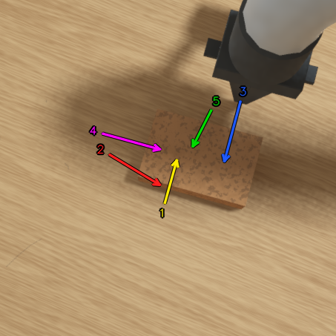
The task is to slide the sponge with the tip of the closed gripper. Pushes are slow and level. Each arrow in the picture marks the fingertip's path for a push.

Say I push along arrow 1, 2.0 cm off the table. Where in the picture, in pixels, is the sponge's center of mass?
(199, 159)

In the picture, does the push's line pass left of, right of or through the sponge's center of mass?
Left of it

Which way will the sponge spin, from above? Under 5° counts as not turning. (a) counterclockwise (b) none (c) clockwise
c
